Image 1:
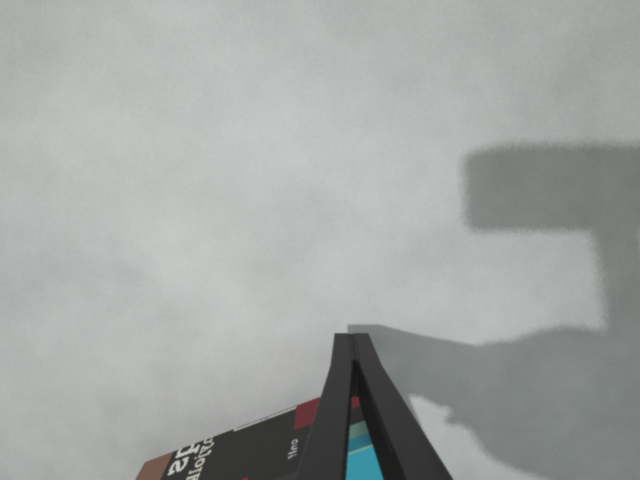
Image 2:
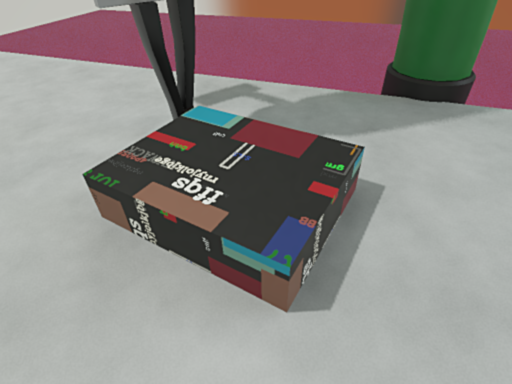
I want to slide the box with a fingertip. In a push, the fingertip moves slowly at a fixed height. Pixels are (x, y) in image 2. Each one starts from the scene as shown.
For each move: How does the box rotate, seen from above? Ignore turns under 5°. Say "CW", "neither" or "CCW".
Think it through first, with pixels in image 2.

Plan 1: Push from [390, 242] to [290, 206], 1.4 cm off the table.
Center of mass: [231, 182]
Looking along the push, its line passes 0.1 cm right of the center of mass.
That leaves almost no lever to turn it.
Answer: neither

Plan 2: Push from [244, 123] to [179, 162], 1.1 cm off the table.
Center of mass: [231, 182]
Looking along the push, its line passes 5.2 cm right of the center of mass.
Pushing on the right turns it counterclockwise.
Answer: CCW
